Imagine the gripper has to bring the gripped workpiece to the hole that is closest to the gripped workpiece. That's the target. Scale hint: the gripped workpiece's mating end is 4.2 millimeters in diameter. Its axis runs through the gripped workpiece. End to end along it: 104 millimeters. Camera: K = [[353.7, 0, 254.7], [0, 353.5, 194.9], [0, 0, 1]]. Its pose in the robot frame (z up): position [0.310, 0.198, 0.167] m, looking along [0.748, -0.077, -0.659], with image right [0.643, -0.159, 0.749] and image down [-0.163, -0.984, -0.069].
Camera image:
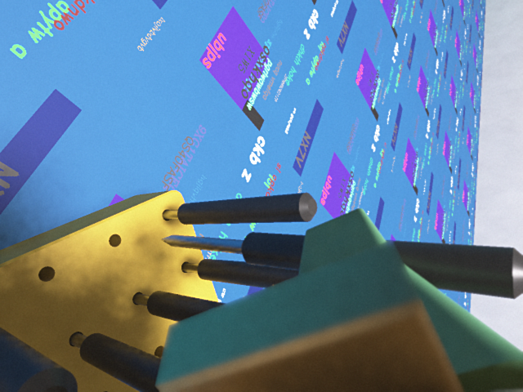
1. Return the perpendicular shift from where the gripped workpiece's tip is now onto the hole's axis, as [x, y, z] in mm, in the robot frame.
[-4.8, 0.5, 0.0]
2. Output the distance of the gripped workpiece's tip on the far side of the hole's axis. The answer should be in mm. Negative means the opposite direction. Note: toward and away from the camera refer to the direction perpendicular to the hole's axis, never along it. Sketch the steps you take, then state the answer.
Leading end at [162, 239], hole at [115, 240]
Gap along the axis ≈ 25.1 mm
Pushed straight in, it lands at [126, 238]
Its miss has a component of 11.3 px to the far side
Scale that way ≈ 2.35 px/mm
Offset = 11.3 / 2.35 = 4.8 mm
Final answer: 4.8
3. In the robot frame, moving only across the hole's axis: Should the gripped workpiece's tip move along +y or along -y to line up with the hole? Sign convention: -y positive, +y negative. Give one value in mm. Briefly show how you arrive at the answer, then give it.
Move toward the bottom of the picture ≈ 0.8 mm, along [-0.28, -0.96, 0.00]
Move to the far side ≈ -4.8 mm, along [0.96, -0.28, 0.00]
y: 0.8 × -0.96 + -4.8 × -0.28 = 0.6 mm
Final answer: -0.6
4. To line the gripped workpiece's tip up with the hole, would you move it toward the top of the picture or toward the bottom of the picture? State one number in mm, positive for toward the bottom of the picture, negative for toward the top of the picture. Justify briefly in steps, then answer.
Leading end at [162, 239], hole at [115, 240]
Gap along the axis ≈ 25.1 mm
Pushed straight in, it lands at [126, 238]
Its miss has a component of 2.1 px toward the top of the picture
Scale that way ≈ 2.52 px/mm
Offset = 2.1 / 2.52 = 0.8 mm
Final answer: 0.8
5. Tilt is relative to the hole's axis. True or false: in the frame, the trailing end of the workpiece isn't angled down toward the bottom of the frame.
False
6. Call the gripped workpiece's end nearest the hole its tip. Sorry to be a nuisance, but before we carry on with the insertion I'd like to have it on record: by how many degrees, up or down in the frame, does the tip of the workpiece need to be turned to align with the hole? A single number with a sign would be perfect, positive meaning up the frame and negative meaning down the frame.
-3°
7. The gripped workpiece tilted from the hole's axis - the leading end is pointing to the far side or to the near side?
Near side
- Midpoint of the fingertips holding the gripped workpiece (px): [351, 251]
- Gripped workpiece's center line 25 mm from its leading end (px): [211, 244]
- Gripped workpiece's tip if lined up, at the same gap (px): [150, 241]
